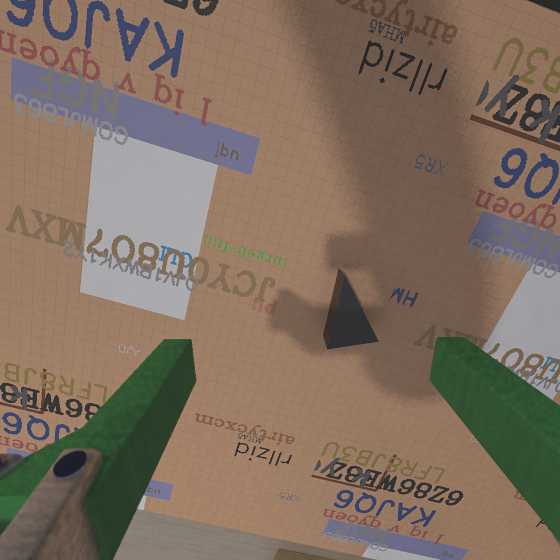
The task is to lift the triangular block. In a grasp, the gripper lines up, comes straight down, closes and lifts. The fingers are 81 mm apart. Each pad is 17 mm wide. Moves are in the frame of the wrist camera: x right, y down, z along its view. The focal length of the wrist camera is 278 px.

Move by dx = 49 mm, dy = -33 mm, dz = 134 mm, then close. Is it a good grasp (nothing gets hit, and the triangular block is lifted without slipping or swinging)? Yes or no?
Yes

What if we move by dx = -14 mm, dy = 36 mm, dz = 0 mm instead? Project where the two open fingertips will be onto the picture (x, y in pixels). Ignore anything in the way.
(152, 466) and (389, 465)

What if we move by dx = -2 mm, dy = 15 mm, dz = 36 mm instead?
(213, 370) and (385, 369)

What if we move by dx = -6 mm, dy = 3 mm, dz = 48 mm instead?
(211, 339) and (369, 338)

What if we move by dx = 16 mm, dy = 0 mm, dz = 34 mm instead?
(250, 339) and (426, 338)
